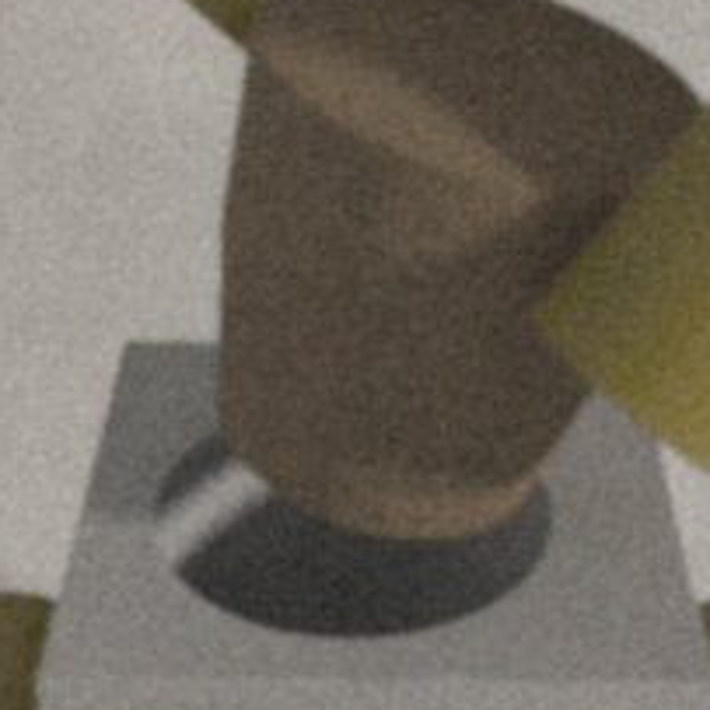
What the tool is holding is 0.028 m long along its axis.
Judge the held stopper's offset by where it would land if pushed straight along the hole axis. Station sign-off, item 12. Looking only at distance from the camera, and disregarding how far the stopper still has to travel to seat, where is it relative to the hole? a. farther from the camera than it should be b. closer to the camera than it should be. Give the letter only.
a
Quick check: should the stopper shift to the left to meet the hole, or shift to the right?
It should shift to the left.
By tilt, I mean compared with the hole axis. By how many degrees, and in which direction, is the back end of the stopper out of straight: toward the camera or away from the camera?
3.5°, toward the camera
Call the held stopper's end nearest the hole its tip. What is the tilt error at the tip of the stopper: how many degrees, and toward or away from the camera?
3.5° away from the camera
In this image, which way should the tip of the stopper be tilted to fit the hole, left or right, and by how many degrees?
Right, 13.4 degrees
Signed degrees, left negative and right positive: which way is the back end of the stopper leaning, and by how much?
+13.4°
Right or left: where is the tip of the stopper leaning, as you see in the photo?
left
